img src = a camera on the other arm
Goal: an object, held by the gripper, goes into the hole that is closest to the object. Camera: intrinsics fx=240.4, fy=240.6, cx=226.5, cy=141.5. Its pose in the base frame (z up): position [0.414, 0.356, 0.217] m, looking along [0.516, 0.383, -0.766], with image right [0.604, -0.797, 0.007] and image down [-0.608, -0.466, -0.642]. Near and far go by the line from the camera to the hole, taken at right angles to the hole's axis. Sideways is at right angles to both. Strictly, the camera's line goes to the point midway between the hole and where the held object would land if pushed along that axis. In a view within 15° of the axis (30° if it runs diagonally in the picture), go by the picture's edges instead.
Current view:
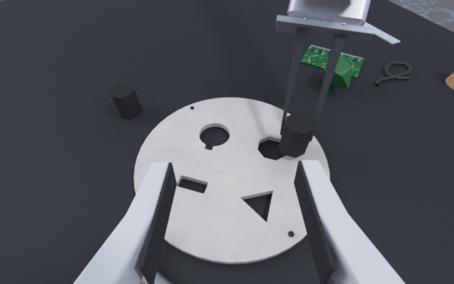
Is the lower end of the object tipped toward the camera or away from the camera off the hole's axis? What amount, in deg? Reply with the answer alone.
toward, 2°
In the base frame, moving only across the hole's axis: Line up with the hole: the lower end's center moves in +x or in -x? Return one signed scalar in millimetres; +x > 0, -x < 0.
-7.8
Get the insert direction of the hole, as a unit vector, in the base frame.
[0.00, 0.00, -1.00]
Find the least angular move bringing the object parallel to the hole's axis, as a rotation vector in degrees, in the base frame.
[1, -2, 0]
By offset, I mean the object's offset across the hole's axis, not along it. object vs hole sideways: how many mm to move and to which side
19.6 mm, left
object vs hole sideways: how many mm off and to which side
19.6 mm, right
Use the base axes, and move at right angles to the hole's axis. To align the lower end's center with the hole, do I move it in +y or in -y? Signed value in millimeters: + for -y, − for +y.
-18.1
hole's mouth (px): (272, 147)
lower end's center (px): (292, 147)
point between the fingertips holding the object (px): (295, 138)
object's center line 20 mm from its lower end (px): (296, 134)
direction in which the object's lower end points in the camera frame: [-0.02, 0.67, 0.74]
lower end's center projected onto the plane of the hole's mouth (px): (290, 151)
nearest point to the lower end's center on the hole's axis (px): (273, 143)
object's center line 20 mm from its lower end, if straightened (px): (296, 134)
